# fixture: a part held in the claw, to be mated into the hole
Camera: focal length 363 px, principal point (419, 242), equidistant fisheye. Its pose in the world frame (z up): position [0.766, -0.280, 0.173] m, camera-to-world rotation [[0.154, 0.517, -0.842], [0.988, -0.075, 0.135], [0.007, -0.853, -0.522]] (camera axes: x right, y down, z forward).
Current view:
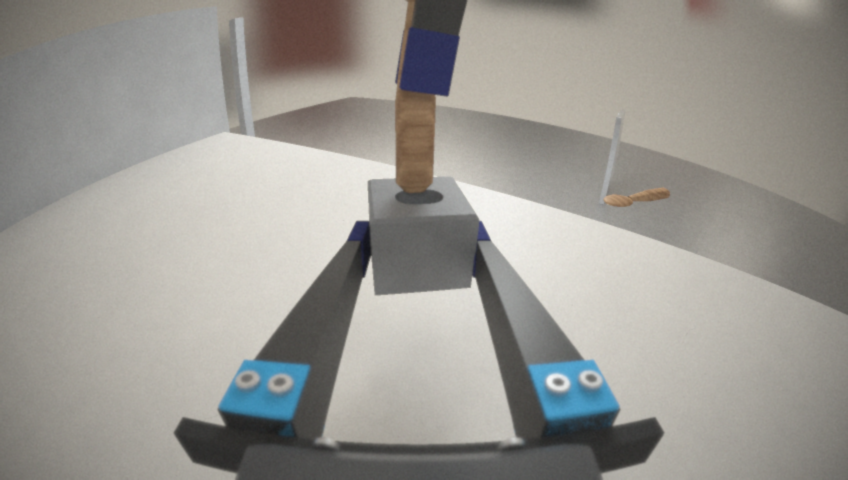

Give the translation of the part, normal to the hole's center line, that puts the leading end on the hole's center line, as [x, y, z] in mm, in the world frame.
[4.3, 1.7, 0.0]
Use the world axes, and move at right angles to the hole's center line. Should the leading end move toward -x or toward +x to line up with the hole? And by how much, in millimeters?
4.3 mm +x
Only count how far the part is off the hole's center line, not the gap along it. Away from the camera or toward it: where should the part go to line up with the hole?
Toward it
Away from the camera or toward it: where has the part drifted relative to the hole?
Away from it
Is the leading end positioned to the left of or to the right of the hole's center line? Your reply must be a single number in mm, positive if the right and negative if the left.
-2.4
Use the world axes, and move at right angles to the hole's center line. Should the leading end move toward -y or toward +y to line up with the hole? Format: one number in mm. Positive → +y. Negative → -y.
+1.7
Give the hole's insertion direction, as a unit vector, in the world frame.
[0.00, -0.02, -1.00]
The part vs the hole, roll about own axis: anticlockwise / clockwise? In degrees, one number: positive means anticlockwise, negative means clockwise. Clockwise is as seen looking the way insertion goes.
0
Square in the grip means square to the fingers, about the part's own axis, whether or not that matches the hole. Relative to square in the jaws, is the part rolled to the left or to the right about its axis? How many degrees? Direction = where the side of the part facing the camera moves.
0°
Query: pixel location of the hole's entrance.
(419, 196)
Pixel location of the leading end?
(414, 189)
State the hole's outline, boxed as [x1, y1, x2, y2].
[394, 189, 443, 204]
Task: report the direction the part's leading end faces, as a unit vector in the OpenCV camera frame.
[-0.02, 0.85, 0.52]
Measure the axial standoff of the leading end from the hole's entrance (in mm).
1.5
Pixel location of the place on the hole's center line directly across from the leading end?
(419, 193)
